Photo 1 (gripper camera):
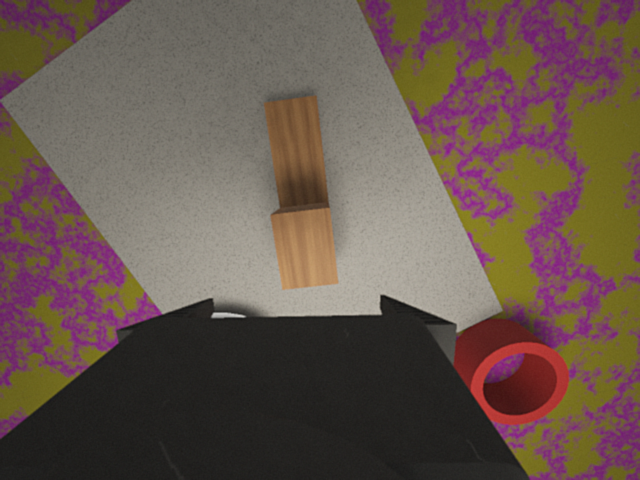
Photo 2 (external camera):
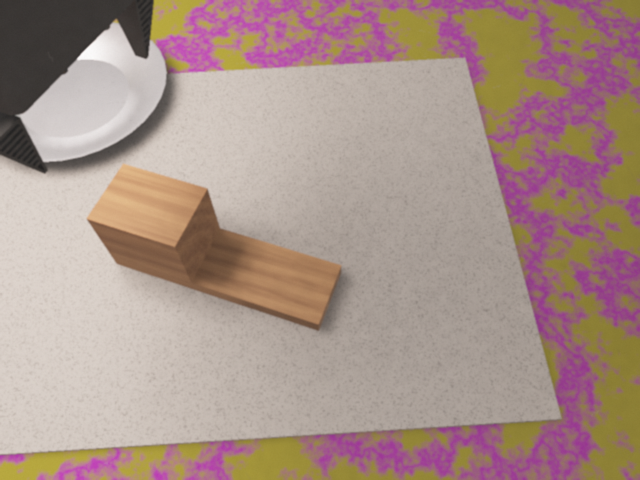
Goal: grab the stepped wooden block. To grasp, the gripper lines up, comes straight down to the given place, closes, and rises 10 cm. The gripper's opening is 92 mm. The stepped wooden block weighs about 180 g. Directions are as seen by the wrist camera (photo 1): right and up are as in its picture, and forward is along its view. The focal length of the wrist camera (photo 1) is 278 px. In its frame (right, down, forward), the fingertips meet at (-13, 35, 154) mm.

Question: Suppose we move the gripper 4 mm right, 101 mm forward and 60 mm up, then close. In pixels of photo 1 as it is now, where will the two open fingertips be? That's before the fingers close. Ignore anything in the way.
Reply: (260, 213) and (360, 211)

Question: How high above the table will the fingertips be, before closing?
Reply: 45 mm

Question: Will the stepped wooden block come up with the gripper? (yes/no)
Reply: yes

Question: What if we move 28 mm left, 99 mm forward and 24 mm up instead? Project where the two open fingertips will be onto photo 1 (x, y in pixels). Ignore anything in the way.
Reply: (224, 252) and (325, 250)

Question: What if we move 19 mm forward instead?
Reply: (225, 297) and (372, 294)

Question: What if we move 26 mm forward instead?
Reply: (229, 295) and (371, 292)

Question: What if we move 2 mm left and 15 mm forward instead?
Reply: (220, 298) and (371, 295)
